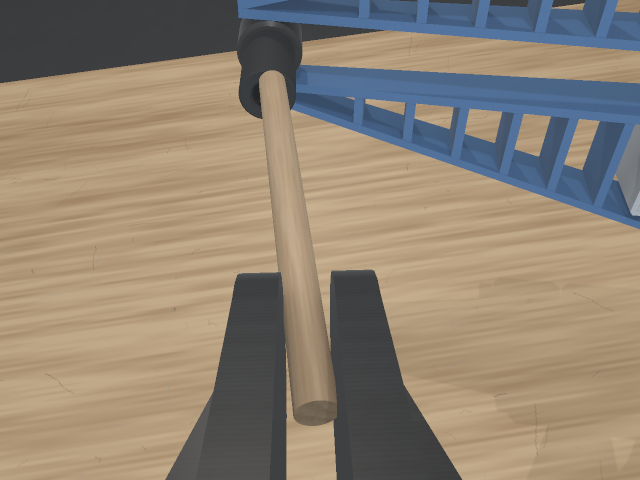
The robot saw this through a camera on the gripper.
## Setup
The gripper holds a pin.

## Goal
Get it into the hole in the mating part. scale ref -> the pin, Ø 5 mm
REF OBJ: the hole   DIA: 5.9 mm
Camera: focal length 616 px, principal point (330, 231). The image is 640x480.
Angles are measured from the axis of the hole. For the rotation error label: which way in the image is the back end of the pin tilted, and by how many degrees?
Right, 5°
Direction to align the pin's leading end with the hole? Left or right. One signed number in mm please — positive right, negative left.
-1
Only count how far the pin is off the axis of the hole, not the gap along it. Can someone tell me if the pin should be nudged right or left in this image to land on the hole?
It should be nudged left.
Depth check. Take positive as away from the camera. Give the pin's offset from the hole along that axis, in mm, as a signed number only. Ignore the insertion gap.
-3
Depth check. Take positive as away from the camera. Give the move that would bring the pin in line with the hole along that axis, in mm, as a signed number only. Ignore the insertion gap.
+3
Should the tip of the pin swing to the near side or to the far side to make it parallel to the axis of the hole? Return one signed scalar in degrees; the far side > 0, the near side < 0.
1
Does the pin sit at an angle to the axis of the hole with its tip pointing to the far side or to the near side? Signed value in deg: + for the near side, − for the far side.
1
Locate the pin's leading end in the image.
(272, 82)
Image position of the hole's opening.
(267, 96)
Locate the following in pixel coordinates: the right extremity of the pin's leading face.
(285, 82)
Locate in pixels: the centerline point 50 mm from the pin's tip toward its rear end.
(297, 274)
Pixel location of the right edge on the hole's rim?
(282, 97)
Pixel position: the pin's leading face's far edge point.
(271, 94)
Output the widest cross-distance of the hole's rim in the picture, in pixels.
31 px
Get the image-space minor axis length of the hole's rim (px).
27 px
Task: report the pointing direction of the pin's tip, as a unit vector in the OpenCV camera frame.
[-0.14, -0.67, 0.73]
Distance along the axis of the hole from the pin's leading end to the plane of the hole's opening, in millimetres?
1 mm
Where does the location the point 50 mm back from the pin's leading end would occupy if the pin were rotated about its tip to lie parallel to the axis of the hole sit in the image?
(263, 271)
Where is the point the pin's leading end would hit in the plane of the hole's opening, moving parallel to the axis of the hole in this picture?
(272, 80)
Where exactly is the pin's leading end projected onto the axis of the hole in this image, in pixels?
(267, 97)
